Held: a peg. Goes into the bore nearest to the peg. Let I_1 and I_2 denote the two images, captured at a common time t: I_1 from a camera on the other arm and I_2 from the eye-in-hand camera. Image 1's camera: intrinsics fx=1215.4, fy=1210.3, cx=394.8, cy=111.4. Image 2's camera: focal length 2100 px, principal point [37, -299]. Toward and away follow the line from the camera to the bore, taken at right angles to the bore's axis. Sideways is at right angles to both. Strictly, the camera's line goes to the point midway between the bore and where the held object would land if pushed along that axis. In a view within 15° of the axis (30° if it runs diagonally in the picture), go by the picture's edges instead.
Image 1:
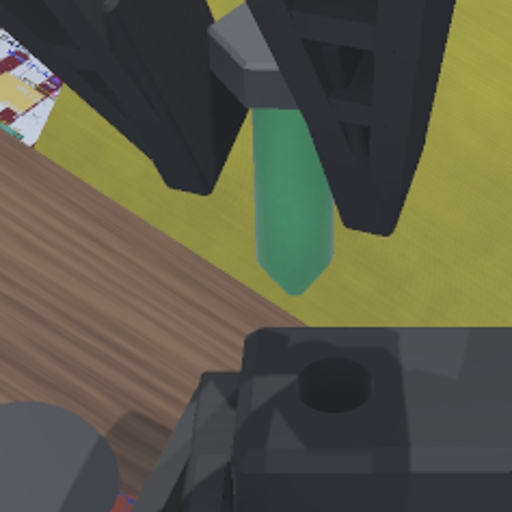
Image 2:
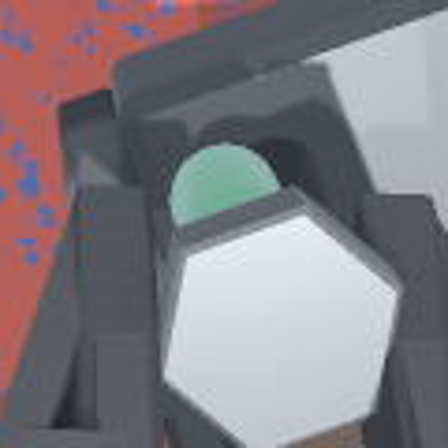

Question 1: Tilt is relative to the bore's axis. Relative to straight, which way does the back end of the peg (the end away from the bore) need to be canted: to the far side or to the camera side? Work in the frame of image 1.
Far side

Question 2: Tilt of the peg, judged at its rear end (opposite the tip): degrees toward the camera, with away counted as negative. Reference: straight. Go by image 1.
2°

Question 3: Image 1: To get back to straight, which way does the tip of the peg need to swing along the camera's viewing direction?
Toward the camera

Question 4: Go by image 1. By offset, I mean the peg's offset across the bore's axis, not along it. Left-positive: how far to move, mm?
-4.6 mm

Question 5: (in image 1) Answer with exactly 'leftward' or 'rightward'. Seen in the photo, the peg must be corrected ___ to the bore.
rightward

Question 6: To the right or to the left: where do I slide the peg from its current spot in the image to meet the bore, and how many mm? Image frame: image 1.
To the right, 4.6 mm

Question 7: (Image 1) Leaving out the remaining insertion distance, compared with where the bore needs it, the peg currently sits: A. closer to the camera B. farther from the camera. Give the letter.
B
